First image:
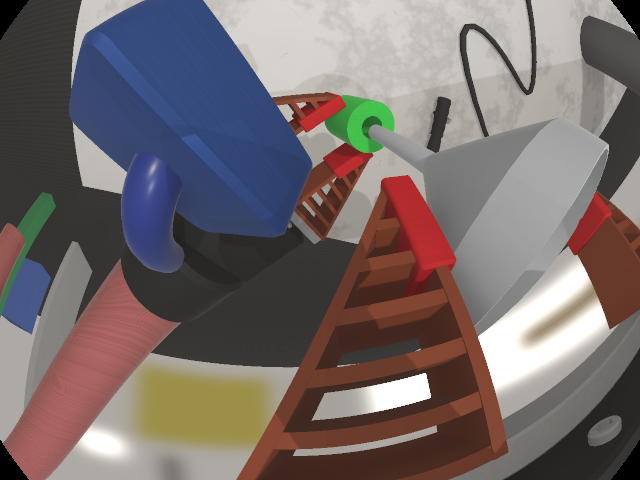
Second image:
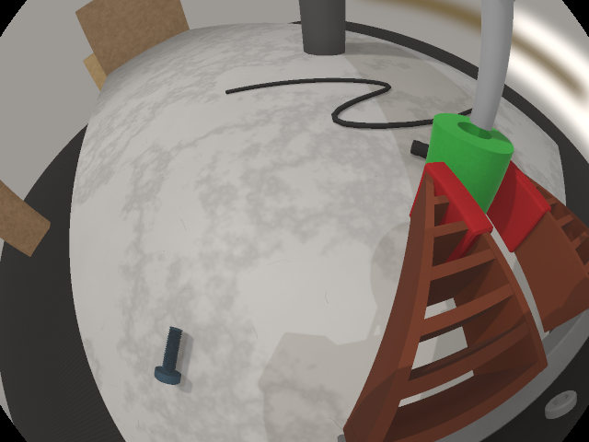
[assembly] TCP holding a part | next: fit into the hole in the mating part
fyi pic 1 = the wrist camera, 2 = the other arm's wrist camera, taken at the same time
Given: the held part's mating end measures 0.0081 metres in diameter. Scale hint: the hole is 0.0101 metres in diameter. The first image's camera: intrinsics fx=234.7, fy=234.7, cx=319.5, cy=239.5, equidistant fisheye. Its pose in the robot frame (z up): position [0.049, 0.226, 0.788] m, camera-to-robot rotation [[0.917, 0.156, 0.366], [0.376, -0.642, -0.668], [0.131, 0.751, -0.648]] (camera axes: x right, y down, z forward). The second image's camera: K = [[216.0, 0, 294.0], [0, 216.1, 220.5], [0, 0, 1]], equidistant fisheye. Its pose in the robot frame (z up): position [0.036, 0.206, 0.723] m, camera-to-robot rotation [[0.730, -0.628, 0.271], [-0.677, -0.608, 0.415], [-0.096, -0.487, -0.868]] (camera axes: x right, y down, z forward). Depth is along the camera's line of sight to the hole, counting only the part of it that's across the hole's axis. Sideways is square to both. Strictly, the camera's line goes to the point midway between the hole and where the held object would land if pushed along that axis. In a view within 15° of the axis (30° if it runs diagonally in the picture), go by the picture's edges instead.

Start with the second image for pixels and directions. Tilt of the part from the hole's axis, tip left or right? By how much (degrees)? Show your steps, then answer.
Tip at [480, 125]
10 mm back along its center line: [489, 89]
If it were straight, that would be at [487, 88]
The difference has a component of 1.6 px right
At about 3.94 px/mm, that's 1.6 / 3.94 = 0.4 mm
Its rear end leans asin(0.4 / 10) = 2° that way, so its tip points left
Answer: 2° left
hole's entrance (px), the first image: [372, 127]
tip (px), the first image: [375, 131]
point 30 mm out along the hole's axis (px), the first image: [418, 149]
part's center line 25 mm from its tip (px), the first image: [413, 153]
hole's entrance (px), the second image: [474, 129]
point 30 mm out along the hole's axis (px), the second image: [487, 15]
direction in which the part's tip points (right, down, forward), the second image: [0.10, 0.69, 0.72]
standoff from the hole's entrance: 1.6 mm
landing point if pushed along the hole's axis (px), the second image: [479, 130]
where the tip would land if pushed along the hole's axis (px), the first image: [373, 130]
